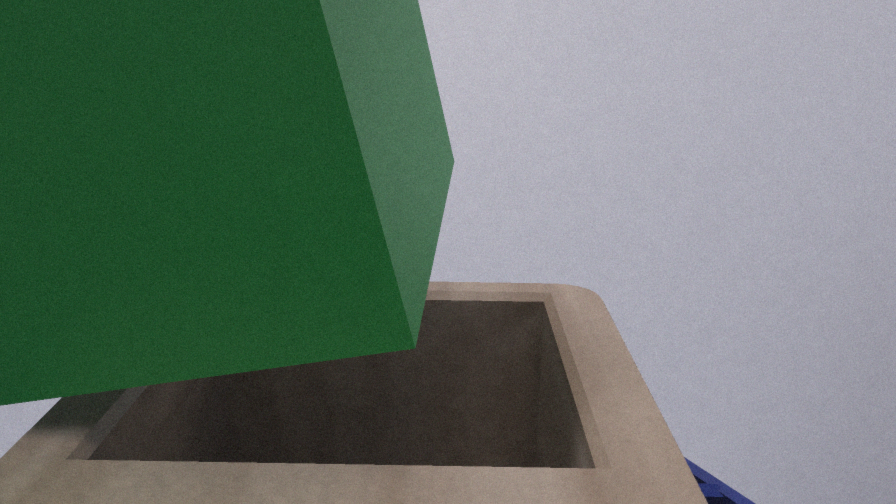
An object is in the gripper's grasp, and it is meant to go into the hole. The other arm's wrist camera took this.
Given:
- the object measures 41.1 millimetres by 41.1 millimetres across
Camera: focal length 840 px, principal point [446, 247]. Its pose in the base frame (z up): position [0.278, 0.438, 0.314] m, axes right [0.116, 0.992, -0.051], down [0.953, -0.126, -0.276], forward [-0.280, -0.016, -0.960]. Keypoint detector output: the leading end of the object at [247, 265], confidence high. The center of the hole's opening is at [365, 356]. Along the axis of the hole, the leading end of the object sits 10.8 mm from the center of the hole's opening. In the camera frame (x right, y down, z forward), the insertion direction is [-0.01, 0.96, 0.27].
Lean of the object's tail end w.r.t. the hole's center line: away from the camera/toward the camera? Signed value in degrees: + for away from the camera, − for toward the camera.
-8
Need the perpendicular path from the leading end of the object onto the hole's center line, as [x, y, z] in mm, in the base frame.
[0.6, 11.9, -2.2]
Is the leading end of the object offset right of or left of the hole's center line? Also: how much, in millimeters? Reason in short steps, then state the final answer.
Leading end at [247, 265], hole at [365, 356]
Gap along the axis ≈ 10.8 mm
Pushed straight in, it lands at [252, 361]
Its miss has a component of 113.3 px left
Scale that way ≈ 9.32 px/mm
Offset = 113.3 / 9.32 = 12.2 mm
So: left, 12.2 mm
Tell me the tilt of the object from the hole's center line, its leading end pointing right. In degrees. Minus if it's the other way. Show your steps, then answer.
Leading end at [247, 265]
20 mm back along its center line: [181, 80]
If it were straight, that would be at [237, 69]
The difference has a component of 54.0 px left
At about 10.75 px/mm, that's 54.0 / 10.75 = 5.0 mm
Its tail end leans asin(5.0 / 20) = 14° that way, so its leading end points right
So: 14
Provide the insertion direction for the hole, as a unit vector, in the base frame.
[0.84, -0.14, -0.52]
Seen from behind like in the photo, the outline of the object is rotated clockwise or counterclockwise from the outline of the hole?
clockwise
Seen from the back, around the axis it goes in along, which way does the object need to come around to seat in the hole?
Counterclockwise
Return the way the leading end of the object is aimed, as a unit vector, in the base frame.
[0.75, 0.09, -0.66]
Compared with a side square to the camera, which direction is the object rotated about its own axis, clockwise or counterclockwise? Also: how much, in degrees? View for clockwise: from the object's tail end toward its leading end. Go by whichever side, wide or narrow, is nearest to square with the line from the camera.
clockwise, 25°
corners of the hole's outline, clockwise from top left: [220, 289], [544, 294], [597, 462], [82, 453]
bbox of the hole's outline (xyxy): [82, 289, 597, 462]
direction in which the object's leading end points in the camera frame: [0.21, 0.88, 0.42]
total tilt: 16°
